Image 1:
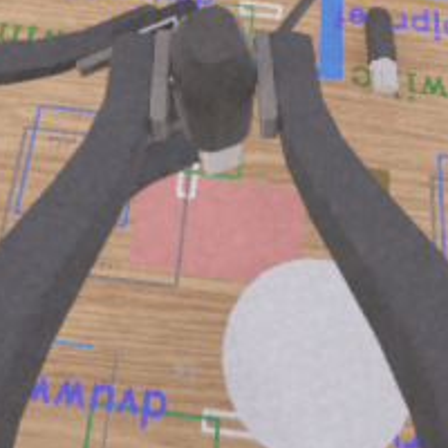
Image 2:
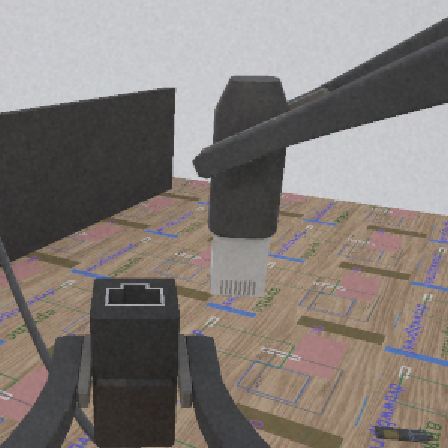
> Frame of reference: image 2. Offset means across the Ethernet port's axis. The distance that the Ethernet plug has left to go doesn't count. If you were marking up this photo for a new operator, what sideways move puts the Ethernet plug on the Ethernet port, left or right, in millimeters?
Left, 22.8 mm
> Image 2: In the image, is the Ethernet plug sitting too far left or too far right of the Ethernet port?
Right
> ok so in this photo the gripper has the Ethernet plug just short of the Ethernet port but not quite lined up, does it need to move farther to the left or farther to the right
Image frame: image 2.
farther to the left
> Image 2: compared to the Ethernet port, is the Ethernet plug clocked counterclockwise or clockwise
clockwise
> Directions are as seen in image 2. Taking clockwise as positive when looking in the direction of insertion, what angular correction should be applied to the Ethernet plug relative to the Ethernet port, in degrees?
-5°
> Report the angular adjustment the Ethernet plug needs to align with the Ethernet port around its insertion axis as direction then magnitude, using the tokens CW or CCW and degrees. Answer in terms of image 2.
CCW 5
